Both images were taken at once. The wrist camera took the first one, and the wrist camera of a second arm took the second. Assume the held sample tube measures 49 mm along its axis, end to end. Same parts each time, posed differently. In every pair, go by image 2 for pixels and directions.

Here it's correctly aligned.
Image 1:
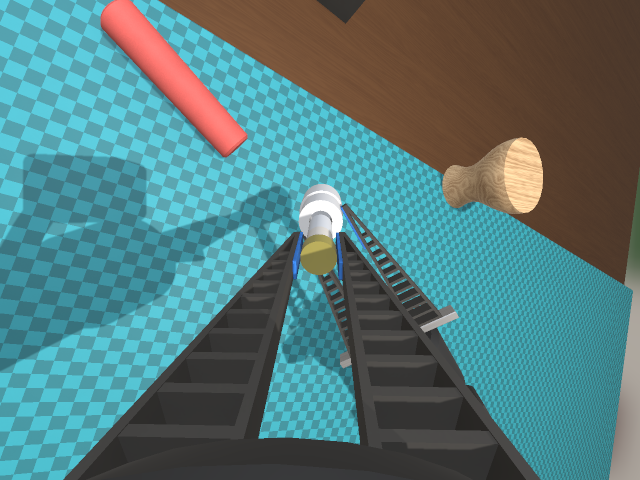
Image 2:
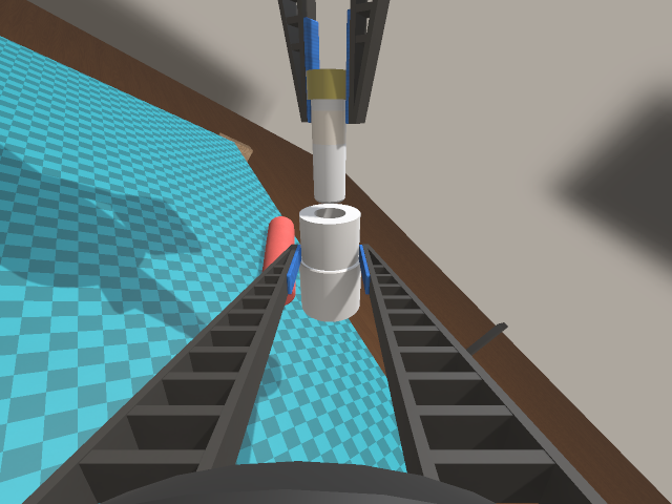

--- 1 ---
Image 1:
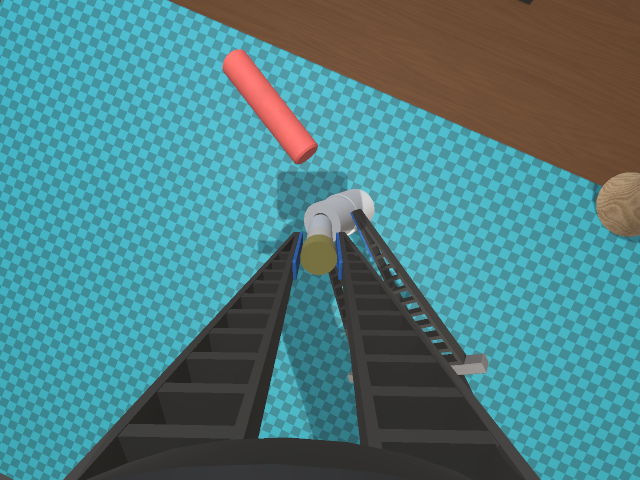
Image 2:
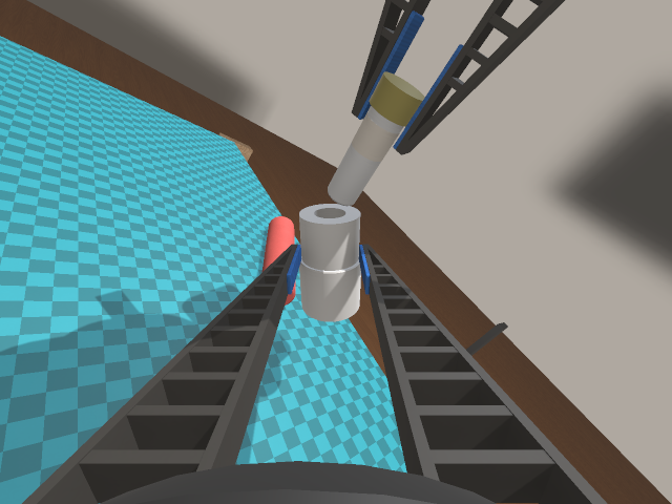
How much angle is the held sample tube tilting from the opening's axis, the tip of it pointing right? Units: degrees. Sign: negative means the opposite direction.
-25
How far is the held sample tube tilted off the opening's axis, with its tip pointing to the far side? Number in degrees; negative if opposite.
20
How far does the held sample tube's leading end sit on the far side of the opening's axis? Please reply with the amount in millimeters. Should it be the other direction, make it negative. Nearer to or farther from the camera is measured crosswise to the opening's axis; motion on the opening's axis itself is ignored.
-1
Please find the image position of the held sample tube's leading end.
[340, 196]
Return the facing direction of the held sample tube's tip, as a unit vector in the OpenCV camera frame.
[-0.43, 0.61, 0.66]
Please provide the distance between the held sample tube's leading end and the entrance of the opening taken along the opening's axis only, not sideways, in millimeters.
8 mm

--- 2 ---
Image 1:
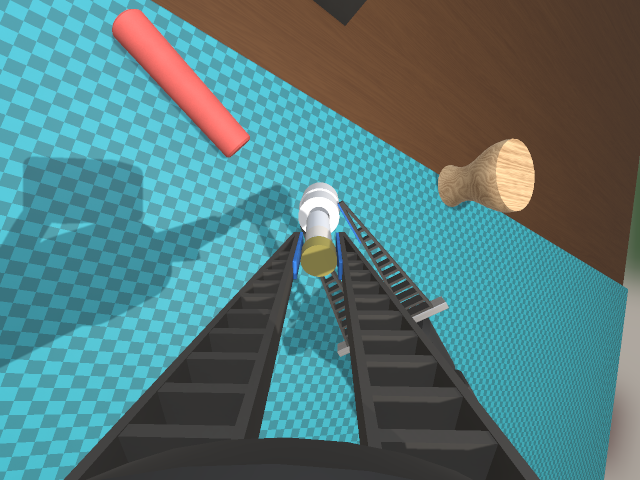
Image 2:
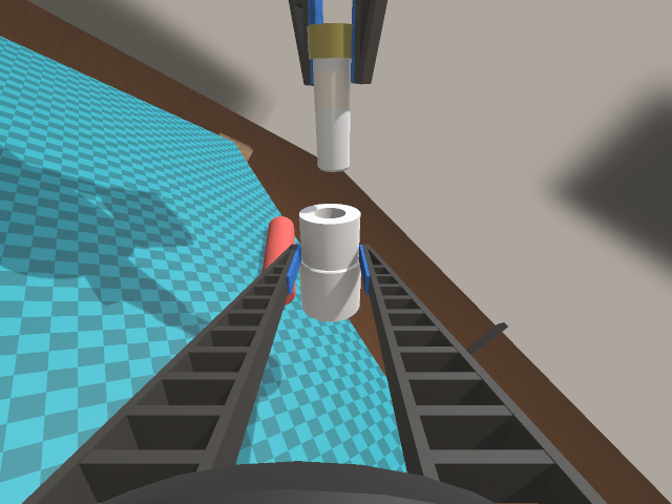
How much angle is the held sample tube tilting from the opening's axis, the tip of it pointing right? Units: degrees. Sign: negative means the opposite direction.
1
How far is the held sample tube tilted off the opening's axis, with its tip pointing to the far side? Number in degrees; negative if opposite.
5
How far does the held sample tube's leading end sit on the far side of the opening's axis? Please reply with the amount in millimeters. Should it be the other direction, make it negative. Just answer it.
3
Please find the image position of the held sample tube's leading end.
[333, 167]
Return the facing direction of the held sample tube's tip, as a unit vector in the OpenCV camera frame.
[0.02, 0.84, 0.54]
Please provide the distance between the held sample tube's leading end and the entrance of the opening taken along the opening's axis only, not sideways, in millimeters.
20 mm

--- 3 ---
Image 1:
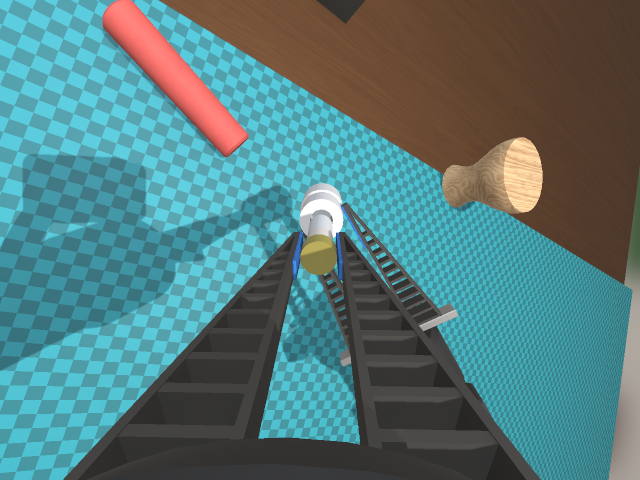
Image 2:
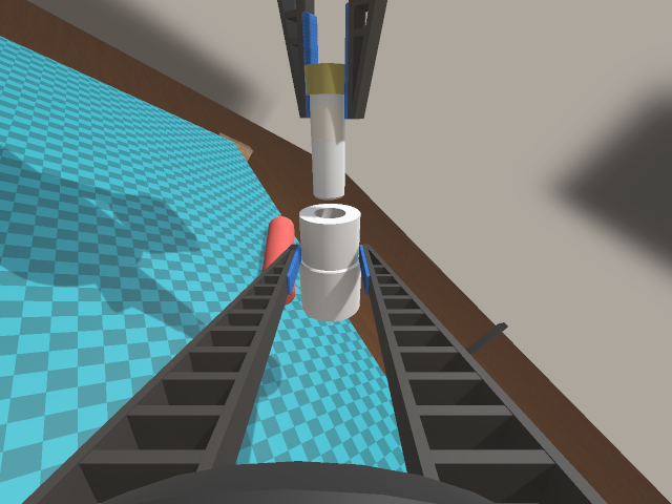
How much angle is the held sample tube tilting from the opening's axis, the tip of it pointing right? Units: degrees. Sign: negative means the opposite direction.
0
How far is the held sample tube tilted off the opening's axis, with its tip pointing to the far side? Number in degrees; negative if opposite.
0
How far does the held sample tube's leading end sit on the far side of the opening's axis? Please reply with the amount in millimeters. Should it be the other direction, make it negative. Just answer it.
0
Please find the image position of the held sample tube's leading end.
[329, 196]
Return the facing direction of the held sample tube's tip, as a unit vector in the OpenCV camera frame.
[0.00, 0.89, 0.45]
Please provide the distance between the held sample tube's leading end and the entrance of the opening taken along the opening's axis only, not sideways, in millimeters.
8 mm

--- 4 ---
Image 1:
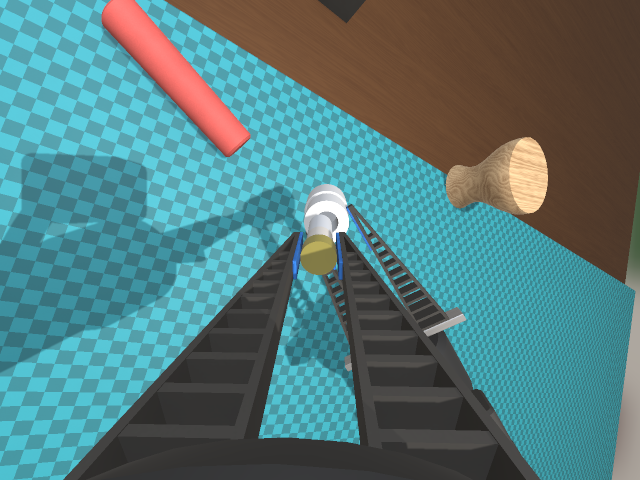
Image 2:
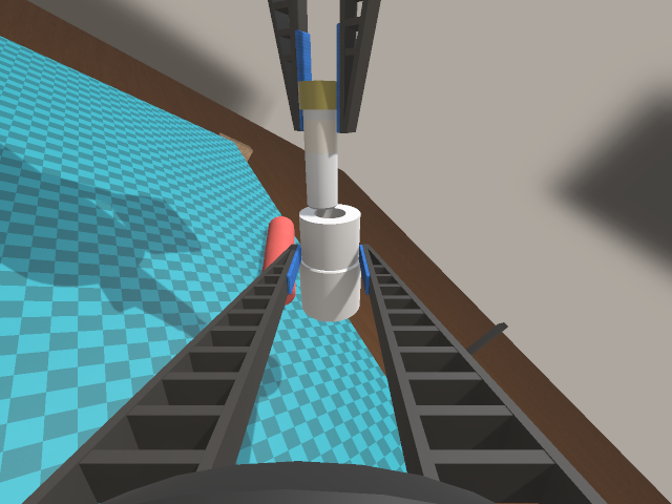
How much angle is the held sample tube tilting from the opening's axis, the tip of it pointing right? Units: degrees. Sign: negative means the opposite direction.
0
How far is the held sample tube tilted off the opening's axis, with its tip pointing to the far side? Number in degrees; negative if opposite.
0
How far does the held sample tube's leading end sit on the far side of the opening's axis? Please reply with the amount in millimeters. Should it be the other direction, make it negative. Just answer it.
2
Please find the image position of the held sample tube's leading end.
[322, 205]
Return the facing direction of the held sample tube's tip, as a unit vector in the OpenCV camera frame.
[0.00, 0.89, 0.45]
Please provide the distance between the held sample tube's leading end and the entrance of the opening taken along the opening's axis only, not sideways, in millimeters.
3 mm
